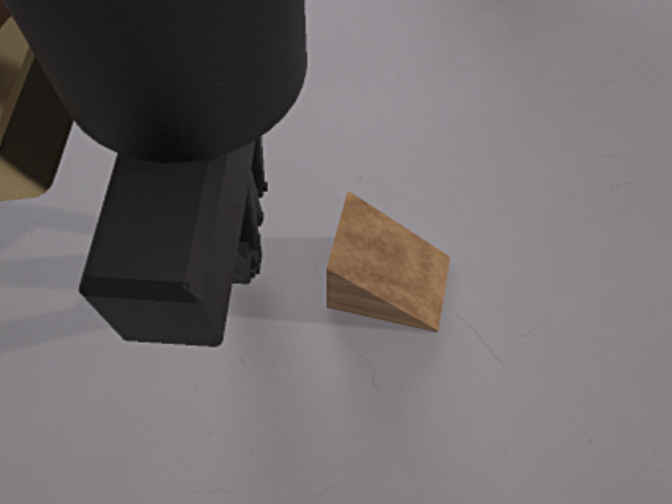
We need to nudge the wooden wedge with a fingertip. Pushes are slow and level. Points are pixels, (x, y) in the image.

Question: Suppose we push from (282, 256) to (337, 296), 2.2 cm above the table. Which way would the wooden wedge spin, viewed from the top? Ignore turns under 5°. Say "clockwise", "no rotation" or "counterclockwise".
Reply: counterclockwise
